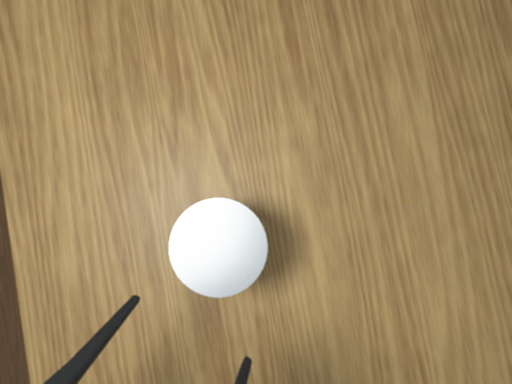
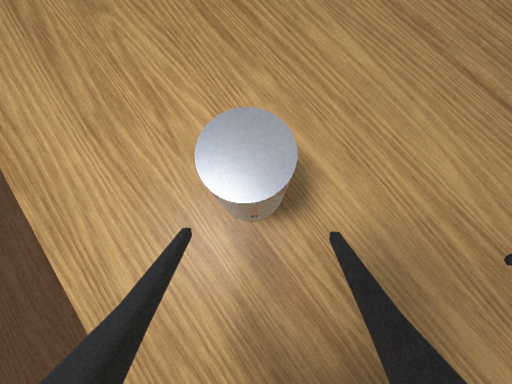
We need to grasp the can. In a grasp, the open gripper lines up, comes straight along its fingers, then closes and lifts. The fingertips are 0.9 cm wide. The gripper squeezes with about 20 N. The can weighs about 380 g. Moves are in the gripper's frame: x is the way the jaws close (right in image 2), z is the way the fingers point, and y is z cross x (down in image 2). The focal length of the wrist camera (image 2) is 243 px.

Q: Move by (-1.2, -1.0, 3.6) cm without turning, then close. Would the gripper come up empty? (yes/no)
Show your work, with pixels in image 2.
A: Open fingertips: (187, 195) and (301, 197)
Their height above the table: 9.7 cm
Way in: clear.
The fingers overlap it by 1.5 cm from their tips.
They meet a corner or a slope.
That's too steep for friction to hold.
Answer: yes
